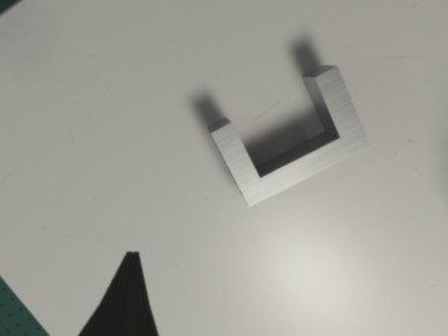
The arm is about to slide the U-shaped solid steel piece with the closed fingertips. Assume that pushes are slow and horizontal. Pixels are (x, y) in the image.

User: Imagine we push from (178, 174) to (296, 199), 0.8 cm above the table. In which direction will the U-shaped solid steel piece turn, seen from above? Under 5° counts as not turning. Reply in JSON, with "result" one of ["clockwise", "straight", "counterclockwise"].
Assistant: {"result": "counterclockwise"}
